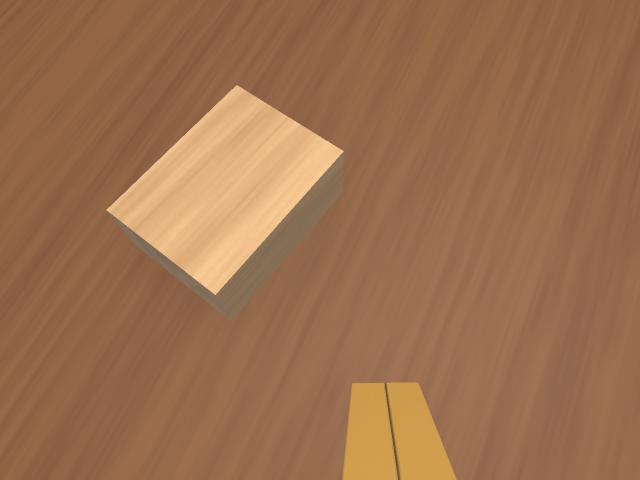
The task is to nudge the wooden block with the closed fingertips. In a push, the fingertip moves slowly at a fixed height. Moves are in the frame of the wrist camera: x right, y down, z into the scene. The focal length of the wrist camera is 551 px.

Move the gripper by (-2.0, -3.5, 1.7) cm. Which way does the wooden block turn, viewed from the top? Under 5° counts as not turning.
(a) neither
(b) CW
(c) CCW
c

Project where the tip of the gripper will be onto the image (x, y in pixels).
(274, 198)

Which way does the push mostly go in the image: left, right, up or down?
up

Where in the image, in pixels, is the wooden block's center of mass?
(234, 200)

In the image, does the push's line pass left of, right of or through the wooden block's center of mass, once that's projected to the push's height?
Right of it

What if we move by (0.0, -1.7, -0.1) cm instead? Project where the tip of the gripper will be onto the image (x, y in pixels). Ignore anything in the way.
(385, 300)
